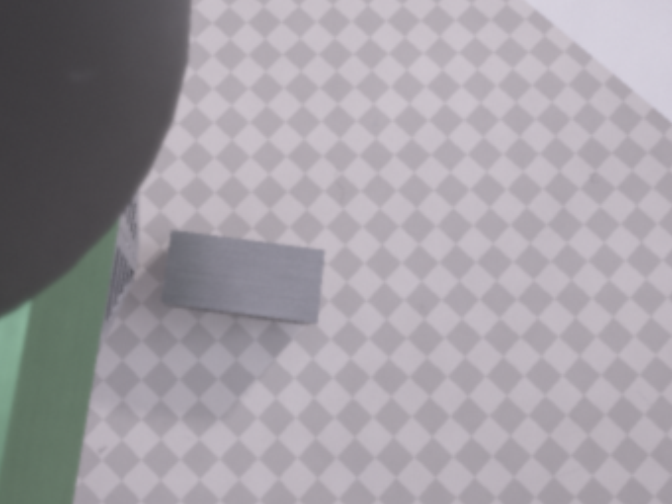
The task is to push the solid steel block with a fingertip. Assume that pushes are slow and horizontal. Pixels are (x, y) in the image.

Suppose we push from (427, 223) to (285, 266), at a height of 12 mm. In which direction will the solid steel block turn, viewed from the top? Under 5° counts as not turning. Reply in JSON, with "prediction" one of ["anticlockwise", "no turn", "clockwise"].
{"prediction": "no turn"}
